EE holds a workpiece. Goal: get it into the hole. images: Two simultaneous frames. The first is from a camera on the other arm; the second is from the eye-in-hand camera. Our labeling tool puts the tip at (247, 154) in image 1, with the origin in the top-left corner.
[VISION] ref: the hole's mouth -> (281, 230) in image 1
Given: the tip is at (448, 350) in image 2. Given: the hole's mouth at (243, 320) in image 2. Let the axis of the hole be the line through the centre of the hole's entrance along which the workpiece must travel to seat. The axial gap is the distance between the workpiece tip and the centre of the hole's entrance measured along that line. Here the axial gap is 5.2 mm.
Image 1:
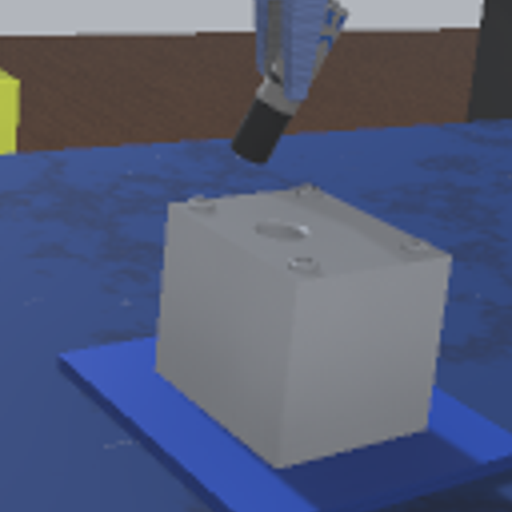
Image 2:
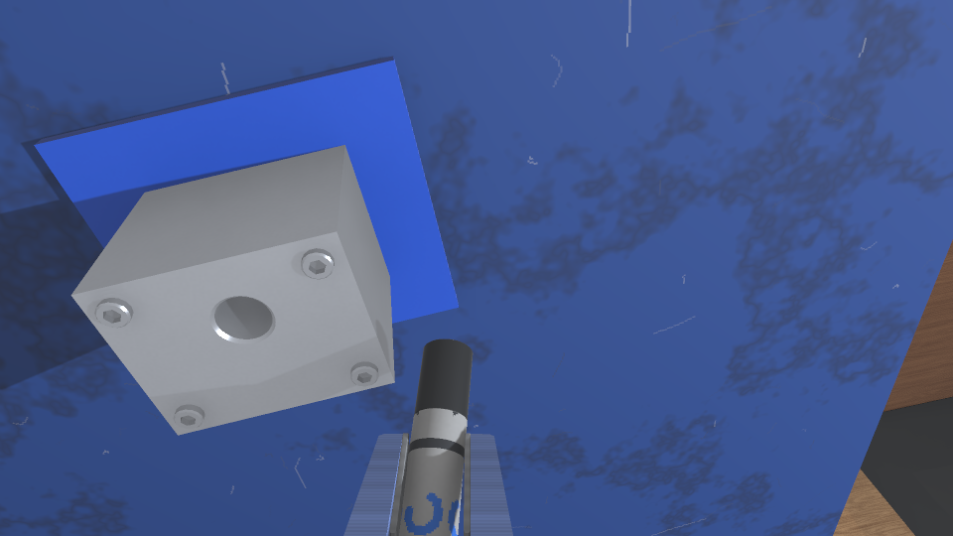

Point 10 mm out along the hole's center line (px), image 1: (286, 188)
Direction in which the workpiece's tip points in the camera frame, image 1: [-0.46, 0.84, 0.30]
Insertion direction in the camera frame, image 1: [-0.10, 0.96, 0.27]
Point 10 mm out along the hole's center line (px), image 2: (233, 354)
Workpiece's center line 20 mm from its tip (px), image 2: (437, 442)
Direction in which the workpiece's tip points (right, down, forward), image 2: [0.07, -0.79, 0.61]
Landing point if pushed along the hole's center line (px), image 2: (445, 334)
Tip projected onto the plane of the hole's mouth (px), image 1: (245, 173)
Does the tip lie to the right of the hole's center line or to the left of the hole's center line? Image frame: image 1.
Left
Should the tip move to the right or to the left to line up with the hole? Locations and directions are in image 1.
Right
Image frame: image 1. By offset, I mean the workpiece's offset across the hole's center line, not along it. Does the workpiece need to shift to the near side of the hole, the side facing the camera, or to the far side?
near
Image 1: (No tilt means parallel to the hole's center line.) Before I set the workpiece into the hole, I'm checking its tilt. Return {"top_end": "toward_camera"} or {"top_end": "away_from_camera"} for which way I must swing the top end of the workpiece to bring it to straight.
{"top_end": "away_from_camera"}
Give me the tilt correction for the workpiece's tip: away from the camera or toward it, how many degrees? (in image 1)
Toward the camera, 3.4°
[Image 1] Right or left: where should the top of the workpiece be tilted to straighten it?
left
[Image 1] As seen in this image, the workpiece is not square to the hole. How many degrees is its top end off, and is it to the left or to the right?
21.7 degrees, to the right
